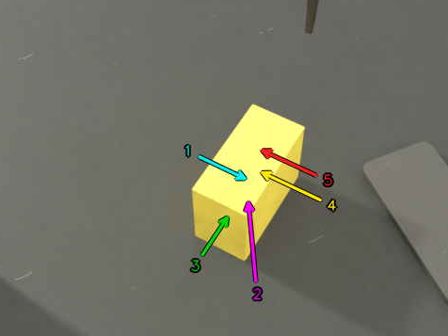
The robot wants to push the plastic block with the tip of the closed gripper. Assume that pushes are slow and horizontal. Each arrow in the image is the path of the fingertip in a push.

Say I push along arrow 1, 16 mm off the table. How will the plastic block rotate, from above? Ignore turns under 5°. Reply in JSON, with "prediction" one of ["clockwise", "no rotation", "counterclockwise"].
{"prediction": "clockwise"}
